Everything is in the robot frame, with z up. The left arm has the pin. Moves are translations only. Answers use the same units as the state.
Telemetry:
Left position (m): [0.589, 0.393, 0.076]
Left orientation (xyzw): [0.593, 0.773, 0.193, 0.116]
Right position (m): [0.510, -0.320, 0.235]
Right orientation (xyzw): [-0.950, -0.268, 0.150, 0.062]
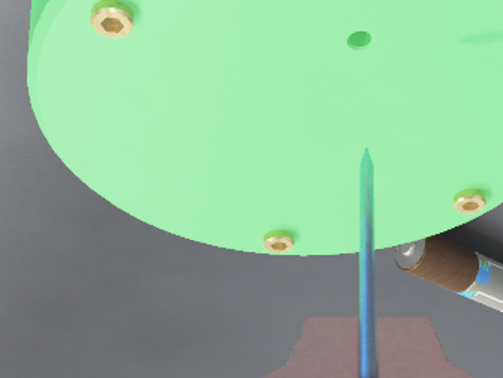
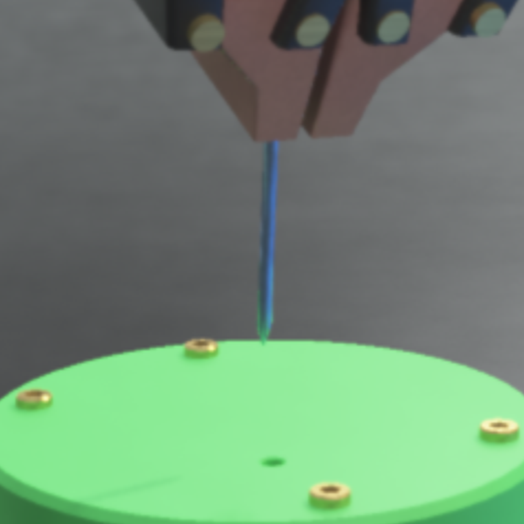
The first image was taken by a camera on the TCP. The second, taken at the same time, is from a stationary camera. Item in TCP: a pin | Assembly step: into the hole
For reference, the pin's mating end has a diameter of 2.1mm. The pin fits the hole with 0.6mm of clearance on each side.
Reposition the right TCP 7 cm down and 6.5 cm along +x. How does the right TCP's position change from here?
[0.065, 0.000, -0.070]

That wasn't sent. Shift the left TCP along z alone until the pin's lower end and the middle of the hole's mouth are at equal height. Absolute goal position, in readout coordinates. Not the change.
[0.589, 0.393, 0.059]
